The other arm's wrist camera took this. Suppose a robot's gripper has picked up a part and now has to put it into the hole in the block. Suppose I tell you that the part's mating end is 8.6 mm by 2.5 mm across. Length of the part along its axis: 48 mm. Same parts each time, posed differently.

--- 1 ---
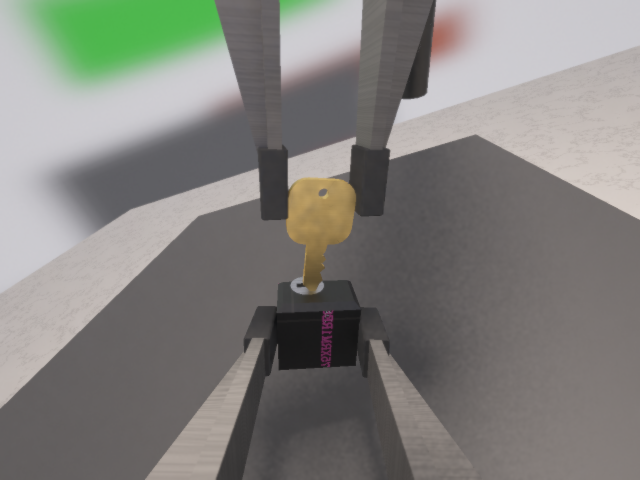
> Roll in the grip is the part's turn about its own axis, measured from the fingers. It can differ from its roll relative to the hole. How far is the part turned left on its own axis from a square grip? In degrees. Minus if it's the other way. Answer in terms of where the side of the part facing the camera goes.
0
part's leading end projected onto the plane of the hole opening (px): (312, 289)

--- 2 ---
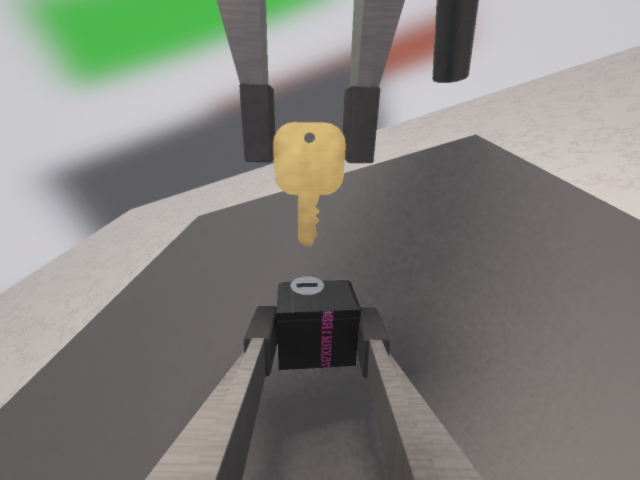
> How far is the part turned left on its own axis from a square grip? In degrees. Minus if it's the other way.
0
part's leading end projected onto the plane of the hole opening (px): (307, 284)

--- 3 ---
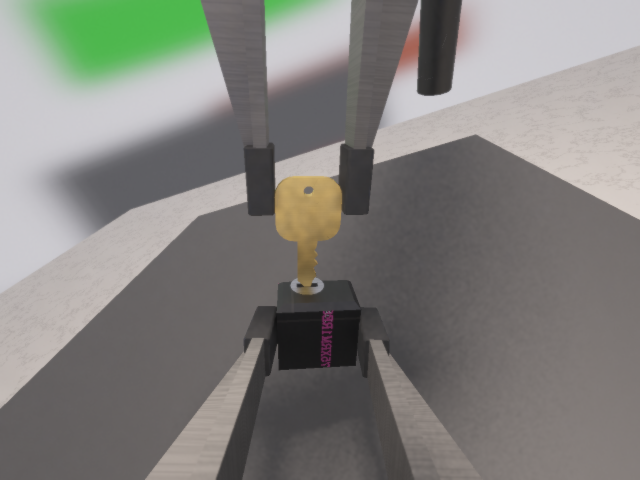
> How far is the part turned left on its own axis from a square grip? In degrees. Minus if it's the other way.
0
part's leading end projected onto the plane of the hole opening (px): (307, 285)

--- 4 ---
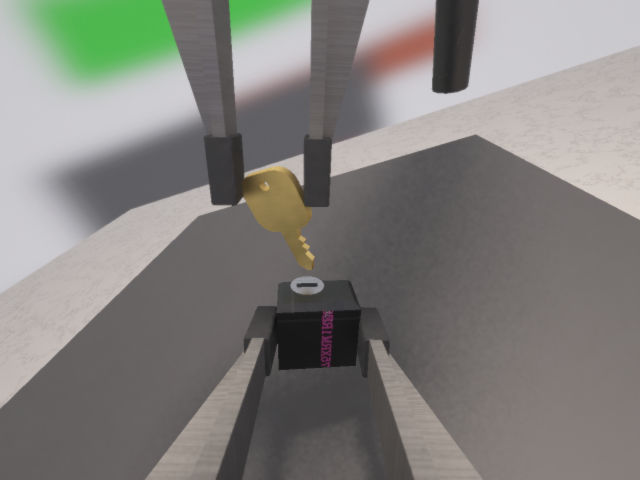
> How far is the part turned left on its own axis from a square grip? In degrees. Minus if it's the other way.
26
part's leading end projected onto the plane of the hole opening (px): (310, 280)

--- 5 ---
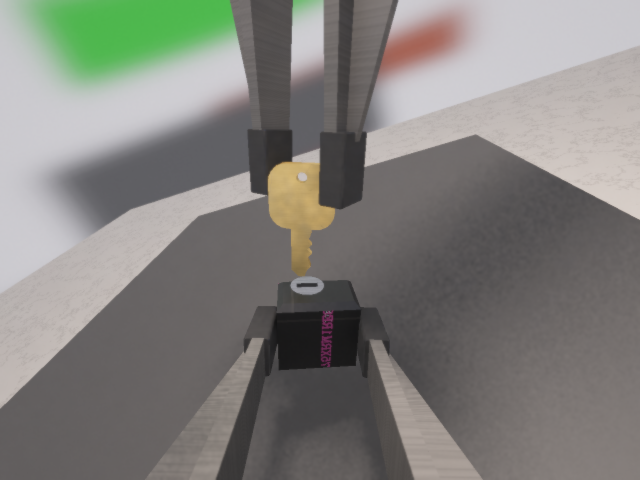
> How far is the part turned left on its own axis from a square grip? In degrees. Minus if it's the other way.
-28
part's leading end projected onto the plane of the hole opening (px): (301, 285)
